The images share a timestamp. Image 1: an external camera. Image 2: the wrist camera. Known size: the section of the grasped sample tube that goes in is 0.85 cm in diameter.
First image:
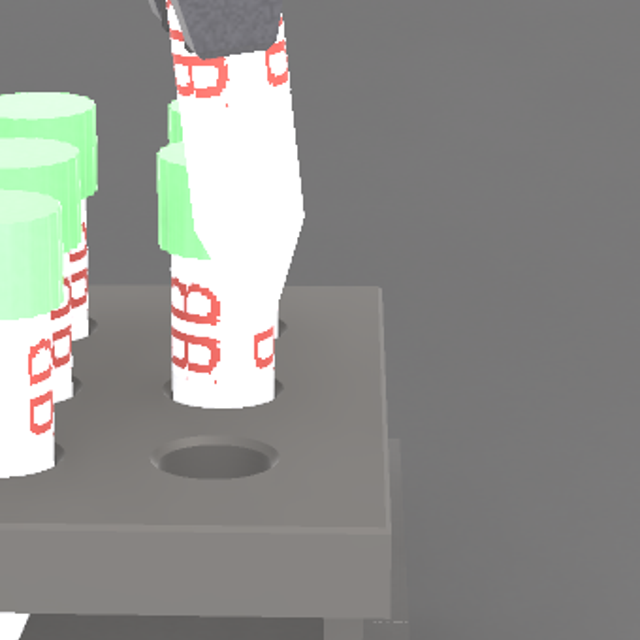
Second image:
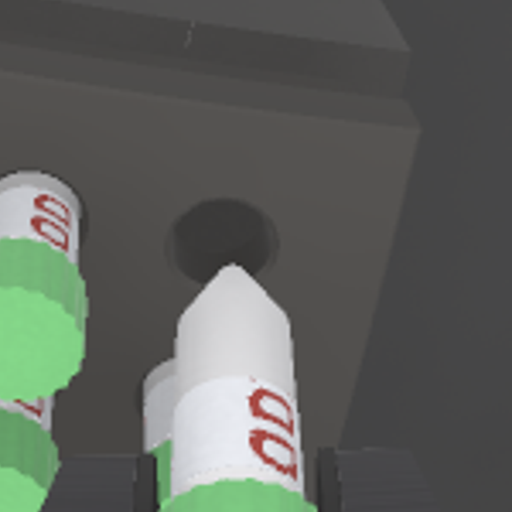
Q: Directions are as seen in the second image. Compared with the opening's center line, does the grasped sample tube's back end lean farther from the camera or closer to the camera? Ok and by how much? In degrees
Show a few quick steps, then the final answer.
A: Tip at (232, 275)
20 mm back along its center line: (236, 443)
If it were straight, that would be at (254, 420)
The difference has a component of 21.7 px farther from the camera
At about 11.33 px/mm, that's 21.7 / 11.33 = 1.9 mm
Its back end leans asin(1.9 / 20) = 5° that way, so its tip points closer to the camera
=> 5° farther
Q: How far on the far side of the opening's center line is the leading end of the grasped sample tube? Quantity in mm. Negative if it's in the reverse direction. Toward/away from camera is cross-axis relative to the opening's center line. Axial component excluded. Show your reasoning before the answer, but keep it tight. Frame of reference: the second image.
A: The second image: tip at (232, 275), opening at (221, 247)
The first image: tip at (260, 317), opening at (214, 456)
Let g be the gap along the axis, d the offset away from the second image's camera, and s the offset to the right in the second image
s ≈ 0.5 mm
In the second image it looks 2.4 mm out along the axis: 0.49 g + 0.87 d = 2.4
In the first image it looks 10.9 mm out along the axis: 0.94 g - 0.09 d - 0.33 s = 10.9
Solving: g = 11.4 mm, d = -3.7 mm
=> -3.7
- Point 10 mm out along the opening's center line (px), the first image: (213, 336)
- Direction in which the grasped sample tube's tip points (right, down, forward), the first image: [0.14, 0.95, 0.27]
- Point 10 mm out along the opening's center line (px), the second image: (229, 304)
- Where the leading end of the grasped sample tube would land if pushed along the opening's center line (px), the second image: (222, 211)
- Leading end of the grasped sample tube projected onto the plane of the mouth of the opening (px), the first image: (260, 454)
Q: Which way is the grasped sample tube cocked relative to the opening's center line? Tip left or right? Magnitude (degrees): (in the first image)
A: 6° right
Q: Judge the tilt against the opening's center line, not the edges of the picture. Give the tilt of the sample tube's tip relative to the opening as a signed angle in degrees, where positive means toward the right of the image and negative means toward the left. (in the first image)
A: +6°
